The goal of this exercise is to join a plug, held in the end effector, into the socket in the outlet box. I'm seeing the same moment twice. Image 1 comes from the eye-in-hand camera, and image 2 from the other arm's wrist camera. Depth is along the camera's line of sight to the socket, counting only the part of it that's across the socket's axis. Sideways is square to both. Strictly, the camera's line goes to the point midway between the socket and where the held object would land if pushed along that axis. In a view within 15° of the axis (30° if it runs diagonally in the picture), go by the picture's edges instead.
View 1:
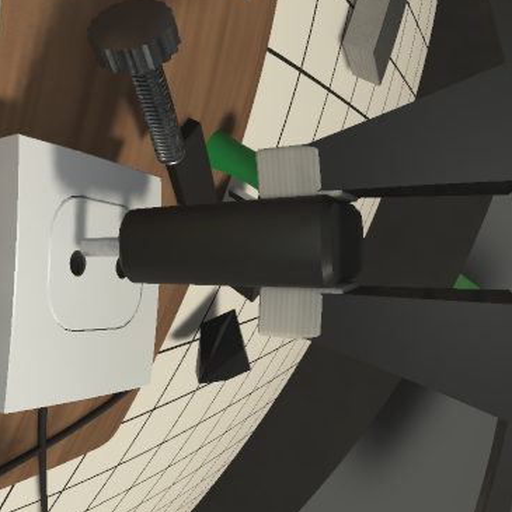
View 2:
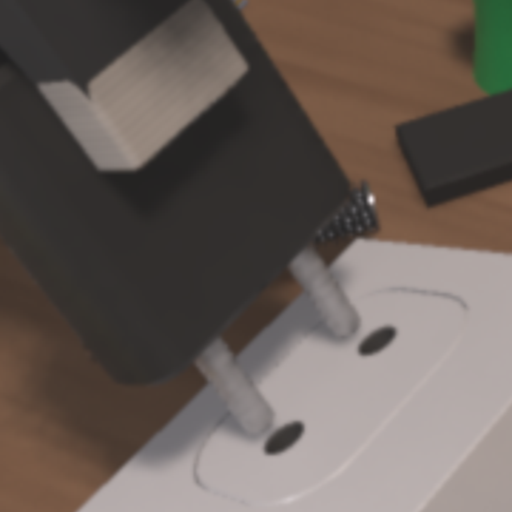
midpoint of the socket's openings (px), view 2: [331, 388]
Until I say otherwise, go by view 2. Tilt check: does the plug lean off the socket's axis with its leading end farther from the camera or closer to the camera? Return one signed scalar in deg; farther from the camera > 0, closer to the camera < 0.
-1.0
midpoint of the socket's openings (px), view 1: [101, 265]
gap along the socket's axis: 0.0016 m
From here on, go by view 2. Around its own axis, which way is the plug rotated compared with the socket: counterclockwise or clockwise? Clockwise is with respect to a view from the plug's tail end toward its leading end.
counterclockwise
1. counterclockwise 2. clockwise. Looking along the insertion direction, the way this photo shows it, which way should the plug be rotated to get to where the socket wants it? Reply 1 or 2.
2
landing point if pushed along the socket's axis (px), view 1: [102, 247]
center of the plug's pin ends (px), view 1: [107, 247]
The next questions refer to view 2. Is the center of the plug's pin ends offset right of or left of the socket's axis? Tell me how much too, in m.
0.0017 m left
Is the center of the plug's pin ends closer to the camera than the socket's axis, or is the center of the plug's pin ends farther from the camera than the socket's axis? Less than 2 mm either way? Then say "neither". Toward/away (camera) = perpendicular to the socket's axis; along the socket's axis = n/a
farther
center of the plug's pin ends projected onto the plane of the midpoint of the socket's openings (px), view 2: [313, 383]
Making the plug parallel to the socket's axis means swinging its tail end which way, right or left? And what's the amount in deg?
0.4 degrees right
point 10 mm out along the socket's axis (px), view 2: [294, 334]
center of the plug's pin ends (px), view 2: [307, 375]
